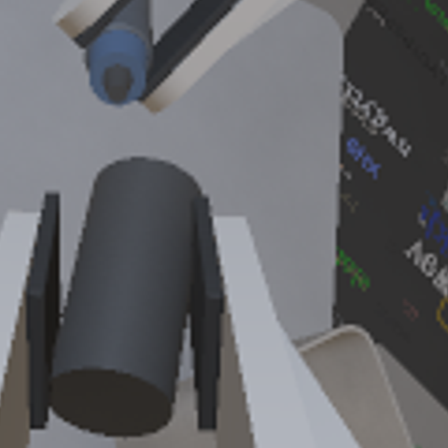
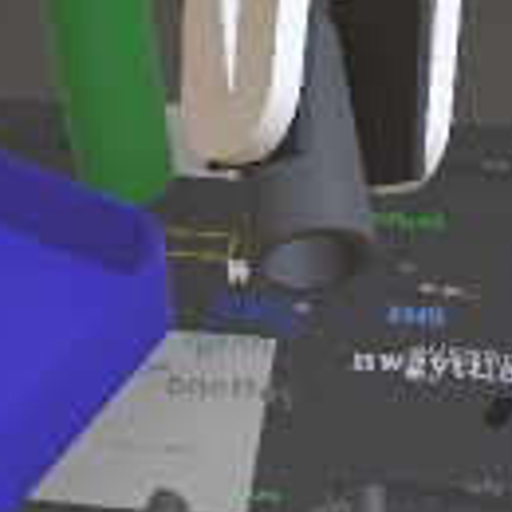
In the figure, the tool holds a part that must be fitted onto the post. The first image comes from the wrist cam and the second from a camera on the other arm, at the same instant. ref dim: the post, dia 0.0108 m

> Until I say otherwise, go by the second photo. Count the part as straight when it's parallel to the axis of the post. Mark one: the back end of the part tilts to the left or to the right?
left

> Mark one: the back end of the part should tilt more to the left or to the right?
right

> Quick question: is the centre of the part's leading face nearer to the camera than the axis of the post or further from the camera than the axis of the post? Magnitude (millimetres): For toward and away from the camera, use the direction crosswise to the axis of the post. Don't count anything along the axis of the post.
1.0 mm further

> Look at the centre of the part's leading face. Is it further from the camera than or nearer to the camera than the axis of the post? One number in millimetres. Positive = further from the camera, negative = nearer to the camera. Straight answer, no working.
1.0

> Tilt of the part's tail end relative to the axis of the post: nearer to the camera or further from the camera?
further
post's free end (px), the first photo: [117, 94]
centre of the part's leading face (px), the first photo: [148, 195]
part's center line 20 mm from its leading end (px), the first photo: [127, 304]
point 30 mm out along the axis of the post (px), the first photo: [113, 163]
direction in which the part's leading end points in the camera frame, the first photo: [0.14, -0.63, 0.76]
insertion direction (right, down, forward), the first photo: [-0.01, -0.28, 0.96]
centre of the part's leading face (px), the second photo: [313, 262]
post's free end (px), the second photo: [369, 485]
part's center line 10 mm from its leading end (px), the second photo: [303, 195]
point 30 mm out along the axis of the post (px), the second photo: [375, 242]
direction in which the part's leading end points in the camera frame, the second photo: [0.15, 0.92, -0.38]
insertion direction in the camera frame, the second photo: [-0.03, 1.00, 0.01]
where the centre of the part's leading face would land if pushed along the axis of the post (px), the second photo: [307, 483]
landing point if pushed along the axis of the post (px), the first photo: [146, 128]
